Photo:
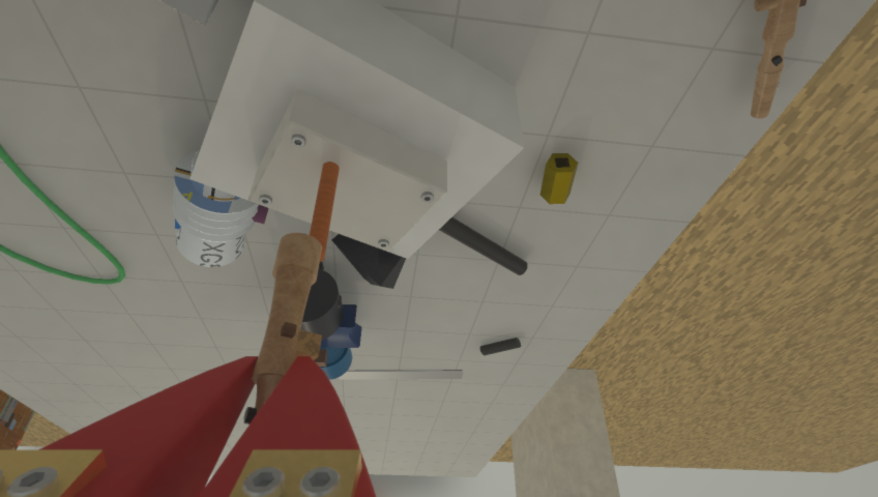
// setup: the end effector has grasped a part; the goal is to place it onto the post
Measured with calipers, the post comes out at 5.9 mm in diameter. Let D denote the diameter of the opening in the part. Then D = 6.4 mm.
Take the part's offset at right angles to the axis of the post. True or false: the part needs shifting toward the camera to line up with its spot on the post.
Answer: False
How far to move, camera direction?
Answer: 6 mm away from the camera.
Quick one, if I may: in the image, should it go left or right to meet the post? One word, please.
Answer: right
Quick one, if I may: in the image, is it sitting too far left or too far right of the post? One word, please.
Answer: left
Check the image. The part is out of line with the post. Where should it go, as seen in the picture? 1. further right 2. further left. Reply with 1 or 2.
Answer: 1
